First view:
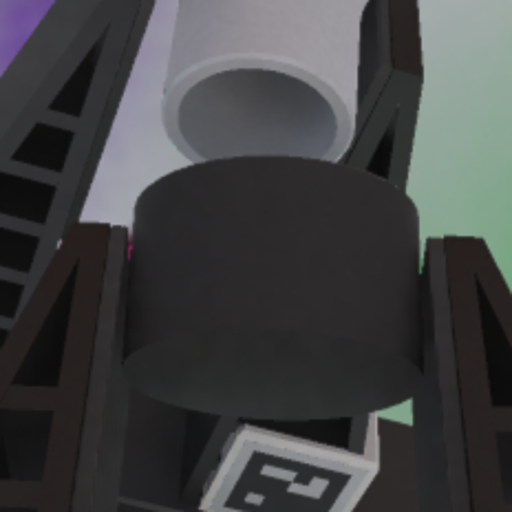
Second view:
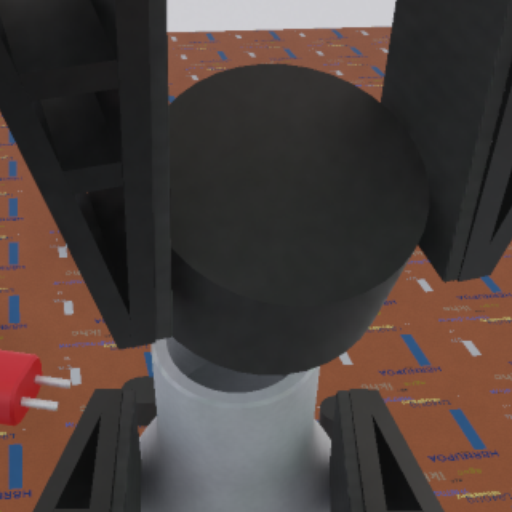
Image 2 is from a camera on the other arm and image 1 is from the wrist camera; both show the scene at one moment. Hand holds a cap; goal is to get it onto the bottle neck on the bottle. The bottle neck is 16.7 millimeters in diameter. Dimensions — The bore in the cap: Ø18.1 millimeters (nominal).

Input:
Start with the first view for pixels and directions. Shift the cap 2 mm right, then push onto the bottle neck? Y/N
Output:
No. That move goes the wrong way. Swing the cap's back end 4 degrees left and 15 degrees closer to the camera, pivoting on its leading end. Move the cap 2 mm left. Then push it straight on.
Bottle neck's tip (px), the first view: (256, 124)
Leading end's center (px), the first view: (275, 215)
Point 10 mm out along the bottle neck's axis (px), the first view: (246, 216)
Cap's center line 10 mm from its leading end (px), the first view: (272, 335)
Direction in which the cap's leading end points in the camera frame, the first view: [0.06, -0.87, 0.48]
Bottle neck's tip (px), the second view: (236, 335)
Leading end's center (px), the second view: (260, 260)
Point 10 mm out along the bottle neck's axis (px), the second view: (236, 266)
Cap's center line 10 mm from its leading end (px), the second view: (279, 200)
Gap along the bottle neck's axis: 10 mm
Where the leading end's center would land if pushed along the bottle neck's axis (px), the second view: (258, 328)
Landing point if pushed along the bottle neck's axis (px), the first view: (283, 124)
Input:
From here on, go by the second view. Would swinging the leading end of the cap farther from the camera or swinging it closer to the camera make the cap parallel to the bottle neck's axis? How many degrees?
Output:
13 degrees closer
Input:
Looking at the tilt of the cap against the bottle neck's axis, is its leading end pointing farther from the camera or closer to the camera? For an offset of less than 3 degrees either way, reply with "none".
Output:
Farther
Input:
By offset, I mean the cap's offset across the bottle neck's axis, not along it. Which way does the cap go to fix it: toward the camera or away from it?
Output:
Toward the camera, 1 mm.
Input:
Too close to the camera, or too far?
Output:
Too far.
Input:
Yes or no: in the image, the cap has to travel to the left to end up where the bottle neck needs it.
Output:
Yes
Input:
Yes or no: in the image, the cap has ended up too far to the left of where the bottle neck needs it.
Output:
No
